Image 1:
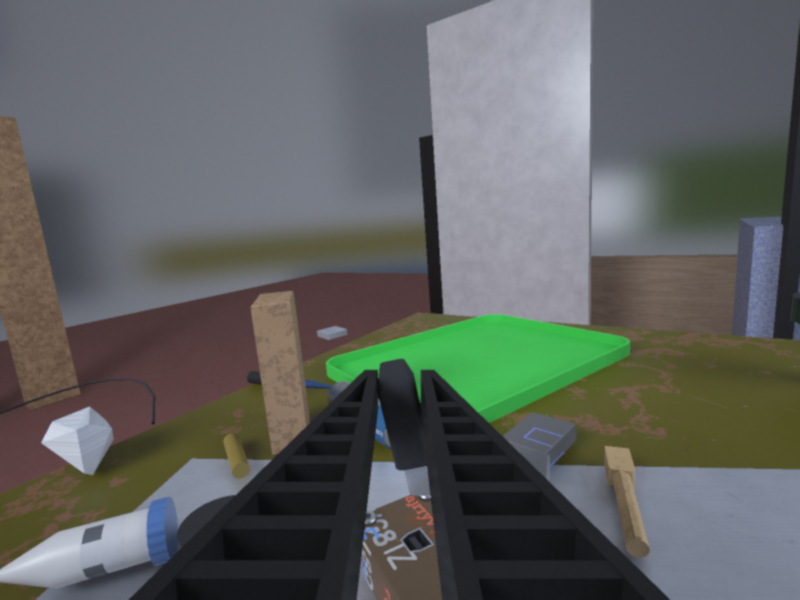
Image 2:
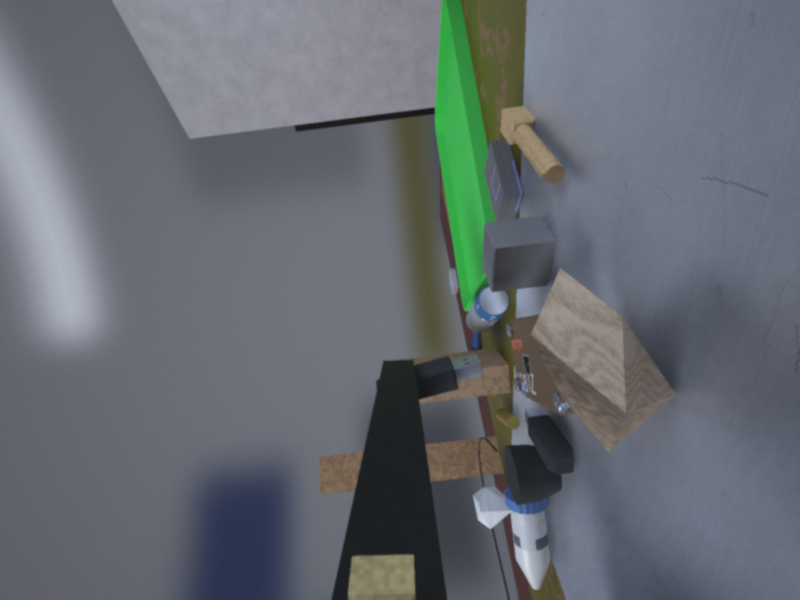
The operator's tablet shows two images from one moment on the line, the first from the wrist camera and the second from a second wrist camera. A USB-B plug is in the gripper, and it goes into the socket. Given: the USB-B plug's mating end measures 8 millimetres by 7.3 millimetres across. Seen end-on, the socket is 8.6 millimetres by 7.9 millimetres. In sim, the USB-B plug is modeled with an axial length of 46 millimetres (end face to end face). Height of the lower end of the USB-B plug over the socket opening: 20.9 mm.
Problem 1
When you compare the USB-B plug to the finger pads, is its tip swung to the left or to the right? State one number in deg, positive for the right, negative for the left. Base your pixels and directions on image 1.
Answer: 12
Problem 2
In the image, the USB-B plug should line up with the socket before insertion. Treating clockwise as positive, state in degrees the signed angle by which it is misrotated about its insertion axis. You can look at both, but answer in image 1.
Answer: +27°
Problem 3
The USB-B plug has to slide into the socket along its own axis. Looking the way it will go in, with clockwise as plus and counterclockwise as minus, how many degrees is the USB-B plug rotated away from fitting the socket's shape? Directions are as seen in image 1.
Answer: +27°
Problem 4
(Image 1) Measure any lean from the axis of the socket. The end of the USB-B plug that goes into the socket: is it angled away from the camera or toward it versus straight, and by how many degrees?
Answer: Away from the camera, 3°
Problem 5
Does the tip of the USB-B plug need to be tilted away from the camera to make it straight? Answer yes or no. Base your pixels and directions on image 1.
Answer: no
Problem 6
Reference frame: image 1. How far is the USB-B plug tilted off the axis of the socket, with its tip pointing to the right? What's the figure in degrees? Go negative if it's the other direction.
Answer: 7
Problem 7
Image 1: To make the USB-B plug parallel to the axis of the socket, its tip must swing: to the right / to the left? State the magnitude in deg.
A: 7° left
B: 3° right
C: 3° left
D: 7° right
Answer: A
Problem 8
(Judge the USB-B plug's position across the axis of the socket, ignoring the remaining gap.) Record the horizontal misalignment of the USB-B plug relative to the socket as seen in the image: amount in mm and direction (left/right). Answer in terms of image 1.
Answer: 2.9 mm right
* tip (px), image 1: [420, 487]
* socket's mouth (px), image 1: [415, 541]
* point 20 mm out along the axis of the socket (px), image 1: [411, 490]
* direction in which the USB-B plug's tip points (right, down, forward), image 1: [0.21, 0.95, 0.24]
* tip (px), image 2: [480, 365]
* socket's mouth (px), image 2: [527, 365]
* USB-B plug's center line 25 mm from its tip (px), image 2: [425, 379]
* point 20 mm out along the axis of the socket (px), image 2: [482, 370]
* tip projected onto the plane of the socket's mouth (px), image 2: [527, 359]
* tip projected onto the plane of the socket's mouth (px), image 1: [424, 540]
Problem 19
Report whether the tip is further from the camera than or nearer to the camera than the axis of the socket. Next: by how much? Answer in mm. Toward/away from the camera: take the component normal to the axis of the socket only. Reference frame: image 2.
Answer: nearer, 1.7 mm
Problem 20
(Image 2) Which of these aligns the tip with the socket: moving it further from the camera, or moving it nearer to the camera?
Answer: further
